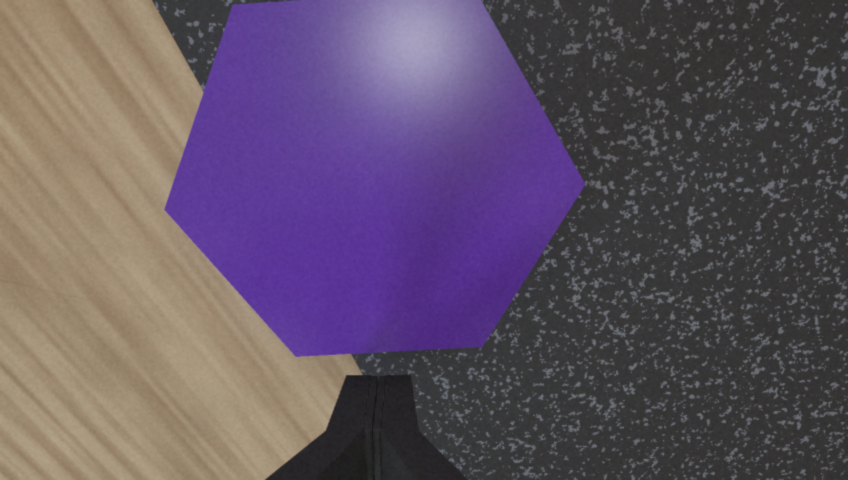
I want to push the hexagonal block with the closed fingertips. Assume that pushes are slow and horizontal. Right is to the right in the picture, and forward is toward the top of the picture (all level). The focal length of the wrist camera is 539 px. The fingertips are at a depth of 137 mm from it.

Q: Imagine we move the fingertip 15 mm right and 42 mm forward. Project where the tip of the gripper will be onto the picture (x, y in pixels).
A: (440, 250)

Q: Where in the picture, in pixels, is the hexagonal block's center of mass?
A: (376, 184)

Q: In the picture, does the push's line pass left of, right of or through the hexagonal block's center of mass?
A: Right of it

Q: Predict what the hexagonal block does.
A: It slides, and turns counterclockwise by about 10° (seen from above).

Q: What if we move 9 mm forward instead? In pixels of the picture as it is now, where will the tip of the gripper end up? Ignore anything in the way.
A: (377, 374)
